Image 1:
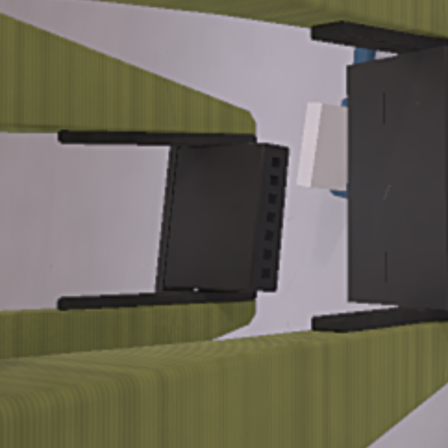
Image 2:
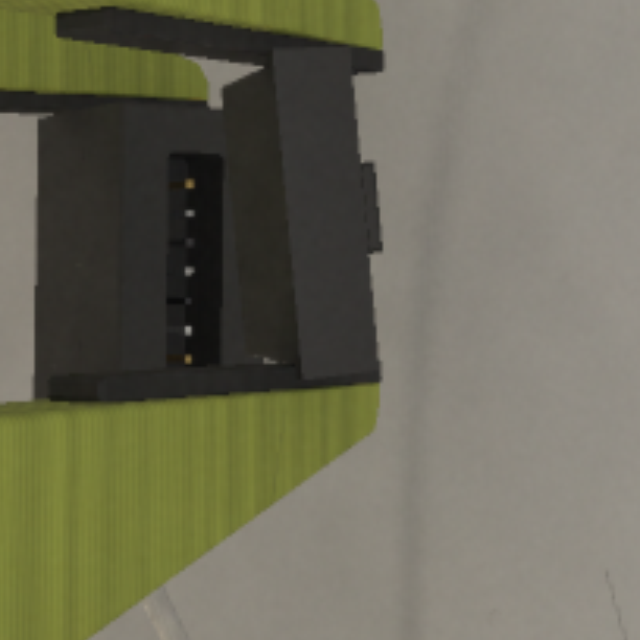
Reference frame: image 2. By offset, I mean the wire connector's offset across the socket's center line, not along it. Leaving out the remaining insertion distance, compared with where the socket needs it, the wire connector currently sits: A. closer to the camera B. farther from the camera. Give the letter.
A
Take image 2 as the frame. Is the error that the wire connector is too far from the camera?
No
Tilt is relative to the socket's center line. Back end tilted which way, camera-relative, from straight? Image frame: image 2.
Toward the camera.
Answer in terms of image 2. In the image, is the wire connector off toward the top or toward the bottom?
Top
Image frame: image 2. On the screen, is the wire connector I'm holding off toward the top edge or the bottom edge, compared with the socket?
top
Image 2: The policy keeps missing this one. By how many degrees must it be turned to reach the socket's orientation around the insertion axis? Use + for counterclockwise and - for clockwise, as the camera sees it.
-6.0°
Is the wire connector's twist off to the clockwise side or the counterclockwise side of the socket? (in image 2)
counterclockwise
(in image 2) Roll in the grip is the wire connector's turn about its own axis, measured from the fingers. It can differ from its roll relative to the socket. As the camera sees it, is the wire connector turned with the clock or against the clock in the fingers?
against
